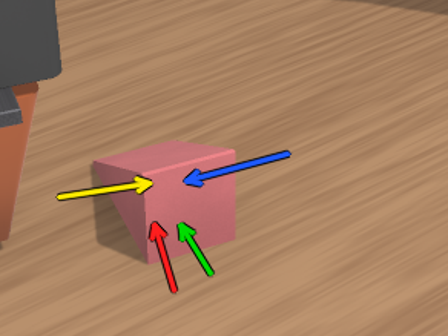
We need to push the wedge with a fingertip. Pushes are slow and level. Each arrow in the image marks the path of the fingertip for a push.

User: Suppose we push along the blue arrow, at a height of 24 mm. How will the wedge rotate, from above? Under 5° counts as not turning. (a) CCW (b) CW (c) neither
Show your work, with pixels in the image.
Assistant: The push goes from (287, 153) to (187, 180).
In the image, it goes mostly left.
The center of mass is at (169, 186). Projected to the push's height, it's at (168, 169).
The push's line passes below the center of mass.
Pushing left, below the center of mass, turns it clockwise.
Answer: b
